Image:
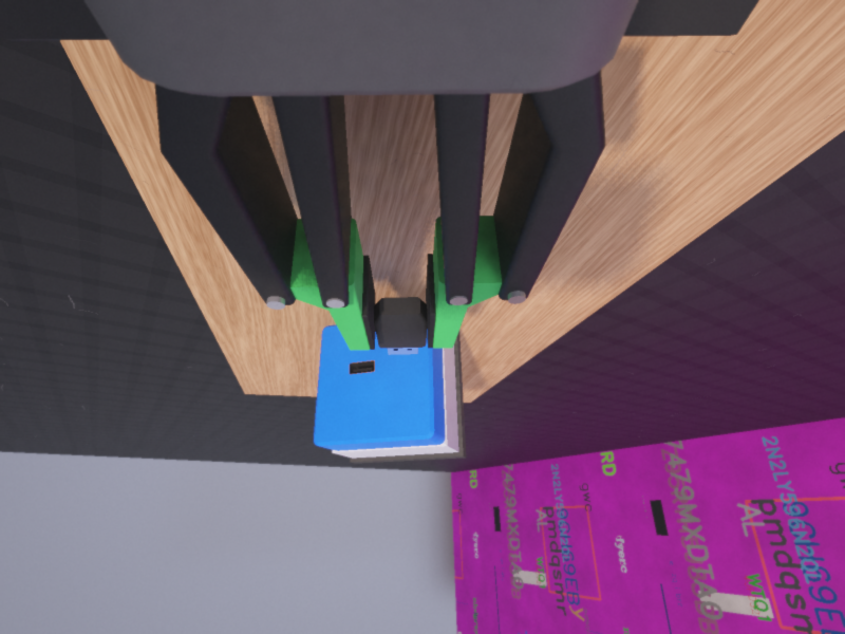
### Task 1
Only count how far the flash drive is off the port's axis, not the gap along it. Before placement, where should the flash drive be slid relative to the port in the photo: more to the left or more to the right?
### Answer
It should be slid more to the left.

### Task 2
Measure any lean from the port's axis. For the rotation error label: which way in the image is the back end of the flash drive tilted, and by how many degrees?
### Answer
Right, 18°

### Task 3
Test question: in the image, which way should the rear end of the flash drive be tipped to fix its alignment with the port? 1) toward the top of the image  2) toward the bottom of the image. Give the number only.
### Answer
2

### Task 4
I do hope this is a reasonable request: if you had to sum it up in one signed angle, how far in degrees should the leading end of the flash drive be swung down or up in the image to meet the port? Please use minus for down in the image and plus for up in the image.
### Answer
+2°

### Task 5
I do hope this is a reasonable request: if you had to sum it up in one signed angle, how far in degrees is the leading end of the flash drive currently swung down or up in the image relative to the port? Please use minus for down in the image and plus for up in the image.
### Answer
-2°
